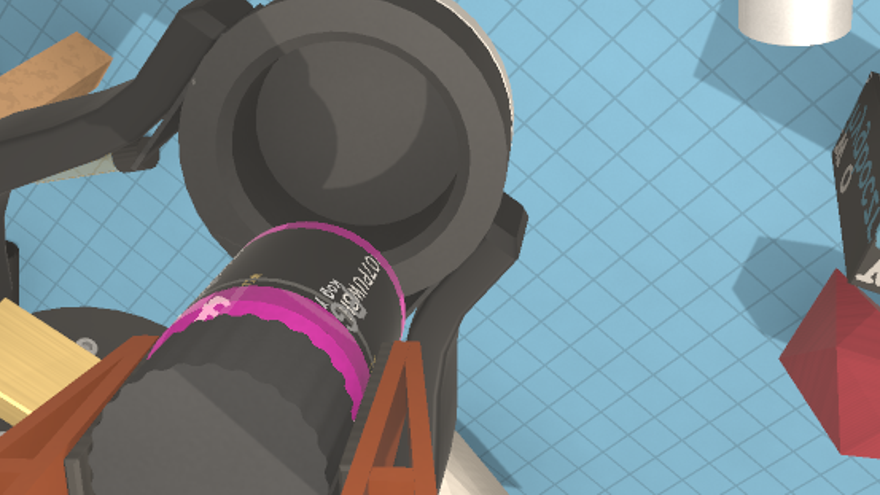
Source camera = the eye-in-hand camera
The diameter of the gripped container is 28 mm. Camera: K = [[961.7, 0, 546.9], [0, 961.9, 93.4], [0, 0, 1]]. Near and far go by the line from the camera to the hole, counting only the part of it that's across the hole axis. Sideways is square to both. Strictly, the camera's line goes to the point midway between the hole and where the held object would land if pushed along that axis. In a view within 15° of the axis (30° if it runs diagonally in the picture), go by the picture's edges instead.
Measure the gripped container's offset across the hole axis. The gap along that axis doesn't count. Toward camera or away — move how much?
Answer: 17.9 mm toward the camera.
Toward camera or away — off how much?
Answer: 17.9 mm away from the camera.
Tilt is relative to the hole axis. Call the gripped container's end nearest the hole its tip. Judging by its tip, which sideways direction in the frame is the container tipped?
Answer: Right
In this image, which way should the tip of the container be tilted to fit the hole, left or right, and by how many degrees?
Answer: Left, 3 degrees
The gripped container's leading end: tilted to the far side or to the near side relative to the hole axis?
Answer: far side
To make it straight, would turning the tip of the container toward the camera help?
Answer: Yes
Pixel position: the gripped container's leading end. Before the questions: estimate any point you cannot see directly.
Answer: (317, 303)
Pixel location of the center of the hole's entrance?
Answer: (342, 156)
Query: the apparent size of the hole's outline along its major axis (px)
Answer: 232
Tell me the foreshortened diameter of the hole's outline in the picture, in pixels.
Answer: 212
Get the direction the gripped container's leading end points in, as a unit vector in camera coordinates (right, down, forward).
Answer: [0.04, -0.22, 0.98]
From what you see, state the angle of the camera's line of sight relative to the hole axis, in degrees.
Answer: 23
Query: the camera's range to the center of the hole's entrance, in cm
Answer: 15.8 cm
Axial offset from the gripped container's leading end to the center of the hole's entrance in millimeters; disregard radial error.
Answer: 12.5 mm
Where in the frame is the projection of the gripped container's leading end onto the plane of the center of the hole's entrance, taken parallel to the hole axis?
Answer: (335, 266)
